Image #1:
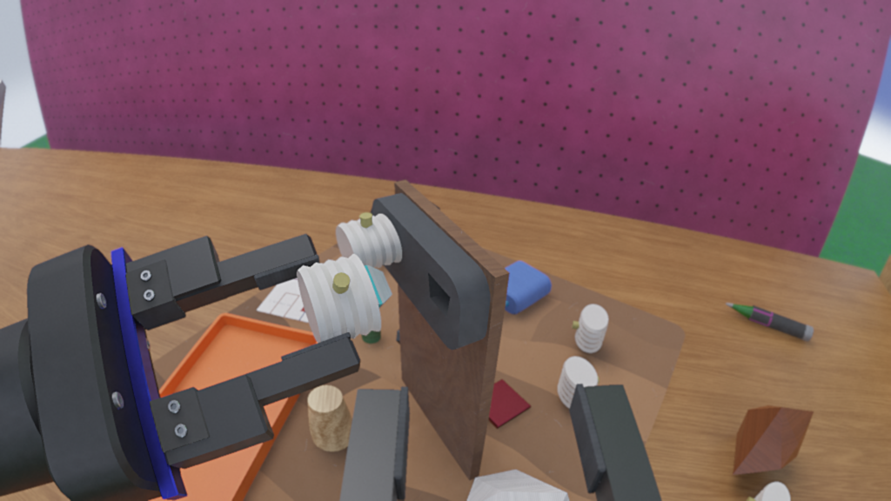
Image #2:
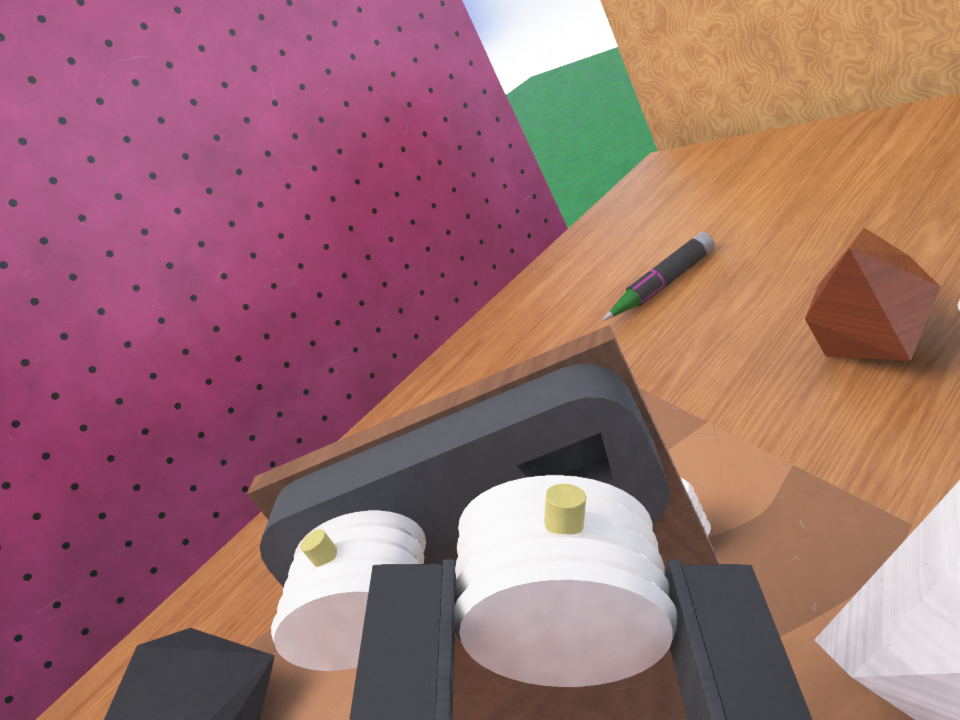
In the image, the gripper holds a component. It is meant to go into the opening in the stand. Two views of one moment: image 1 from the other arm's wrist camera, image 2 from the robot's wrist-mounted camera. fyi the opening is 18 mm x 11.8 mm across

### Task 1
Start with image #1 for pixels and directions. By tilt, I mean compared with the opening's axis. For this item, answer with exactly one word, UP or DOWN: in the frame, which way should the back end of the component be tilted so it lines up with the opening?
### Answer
DOWN
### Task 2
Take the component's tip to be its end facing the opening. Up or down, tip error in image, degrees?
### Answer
Down 2°
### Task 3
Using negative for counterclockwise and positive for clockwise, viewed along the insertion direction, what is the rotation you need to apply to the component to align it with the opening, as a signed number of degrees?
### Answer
-27°
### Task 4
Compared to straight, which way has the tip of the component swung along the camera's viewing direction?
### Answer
Away from the camera
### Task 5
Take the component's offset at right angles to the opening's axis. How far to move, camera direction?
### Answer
7.7 mm away from the camera.
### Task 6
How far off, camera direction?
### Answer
7.7 mm too close to the camera.
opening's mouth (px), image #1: [438, 296]
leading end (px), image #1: [385, 286]
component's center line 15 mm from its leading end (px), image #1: [347, 297]
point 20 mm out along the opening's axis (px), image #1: [392, 311]
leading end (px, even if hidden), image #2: [552, 498]
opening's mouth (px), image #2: [570, 471]
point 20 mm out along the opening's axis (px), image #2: [581, 540]
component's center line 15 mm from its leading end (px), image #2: [558, 560]
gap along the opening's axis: 21.8 mm
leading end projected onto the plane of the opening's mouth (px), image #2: [543, 426]
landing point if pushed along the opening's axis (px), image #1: [438, 270]
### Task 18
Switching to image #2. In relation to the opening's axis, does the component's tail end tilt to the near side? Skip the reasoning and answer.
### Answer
yes
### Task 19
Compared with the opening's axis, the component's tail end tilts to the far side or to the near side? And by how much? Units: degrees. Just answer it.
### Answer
2° to the near side
